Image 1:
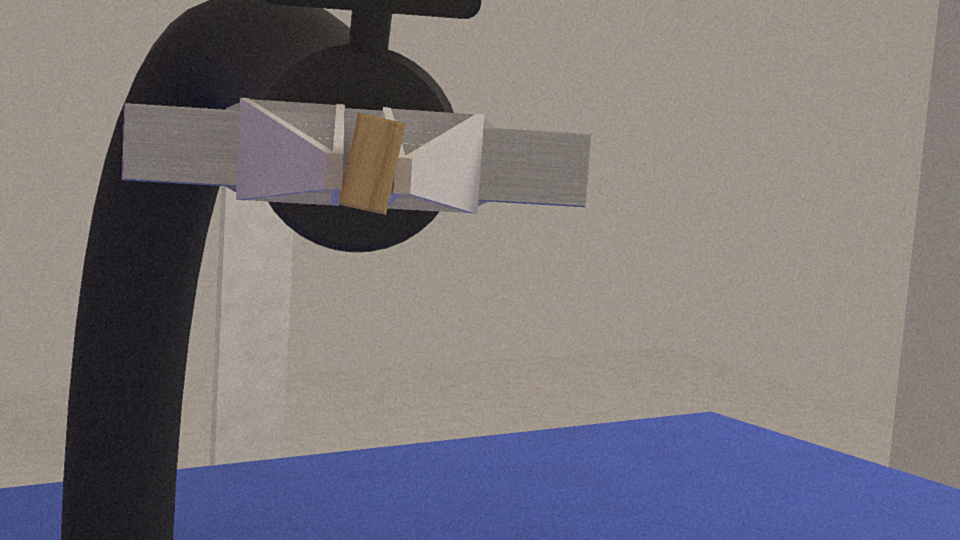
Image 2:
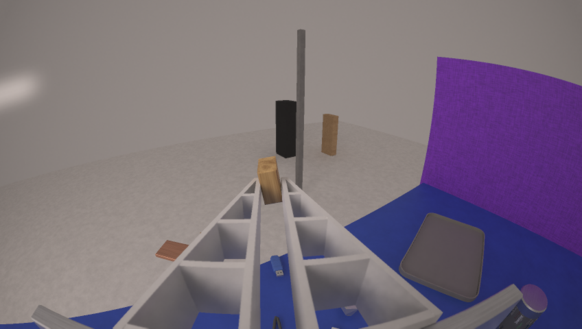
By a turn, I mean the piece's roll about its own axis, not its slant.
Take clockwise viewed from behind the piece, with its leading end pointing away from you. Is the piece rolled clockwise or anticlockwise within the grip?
anticlockwise

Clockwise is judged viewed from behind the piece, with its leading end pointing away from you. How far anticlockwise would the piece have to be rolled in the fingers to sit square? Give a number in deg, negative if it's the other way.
-9
